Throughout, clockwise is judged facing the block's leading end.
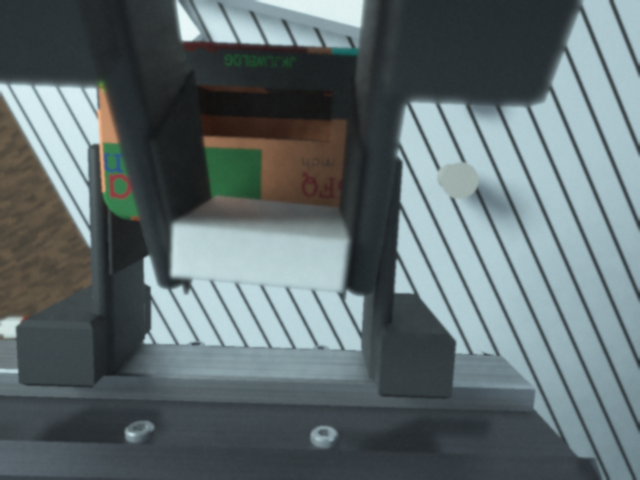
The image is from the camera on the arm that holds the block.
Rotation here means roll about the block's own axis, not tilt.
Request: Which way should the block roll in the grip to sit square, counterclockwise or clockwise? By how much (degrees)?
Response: 3° clockwise
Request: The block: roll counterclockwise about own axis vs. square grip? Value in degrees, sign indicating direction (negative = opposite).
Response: 3
